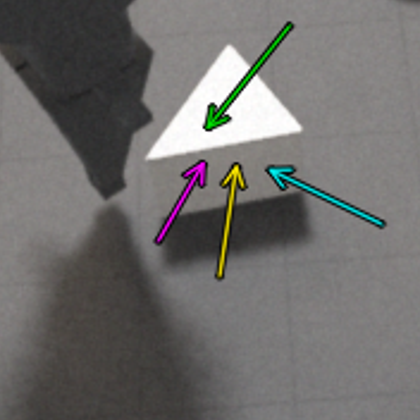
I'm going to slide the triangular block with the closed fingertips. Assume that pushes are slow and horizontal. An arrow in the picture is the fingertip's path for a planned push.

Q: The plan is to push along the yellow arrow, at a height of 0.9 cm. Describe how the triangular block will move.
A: It slides along with almost no turn.
